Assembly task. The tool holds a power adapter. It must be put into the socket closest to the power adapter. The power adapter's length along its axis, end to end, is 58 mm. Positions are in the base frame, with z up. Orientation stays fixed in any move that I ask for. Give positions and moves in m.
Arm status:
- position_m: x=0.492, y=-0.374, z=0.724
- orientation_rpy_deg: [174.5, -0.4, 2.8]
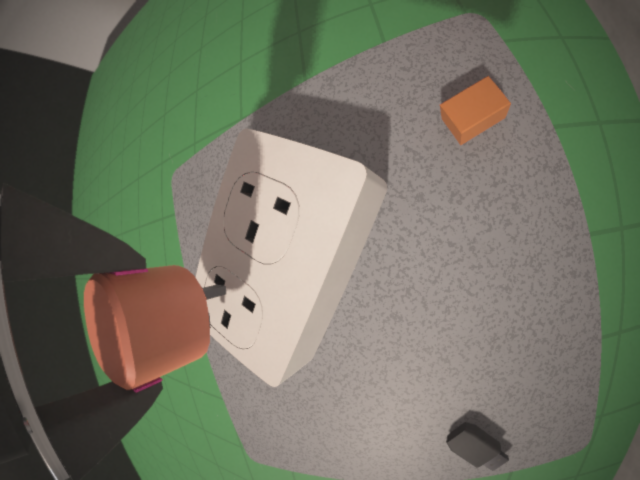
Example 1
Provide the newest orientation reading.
[174.5, -0.4, 2.8]
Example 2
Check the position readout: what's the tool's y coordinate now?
-0.374 m
